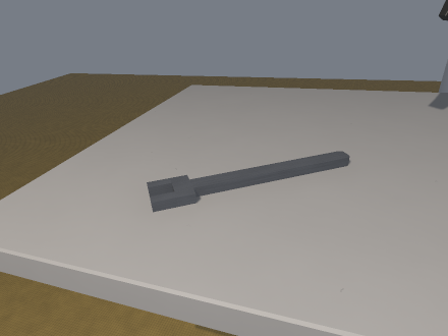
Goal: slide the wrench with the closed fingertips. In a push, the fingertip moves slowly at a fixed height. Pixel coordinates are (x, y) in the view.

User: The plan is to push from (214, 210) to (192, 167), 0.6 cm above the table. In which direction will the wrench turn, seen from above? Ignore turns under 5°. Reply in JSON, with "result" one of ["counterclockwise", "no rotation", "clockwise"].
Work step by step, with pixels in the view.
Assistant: In the view, it goes mostly up.
The center of mass is at (245, 177).
The push's line passes left of the center of mass.
Pushing up, left of the center of mass, turns it clockwise.
Answer: {"result": "clockwise"}
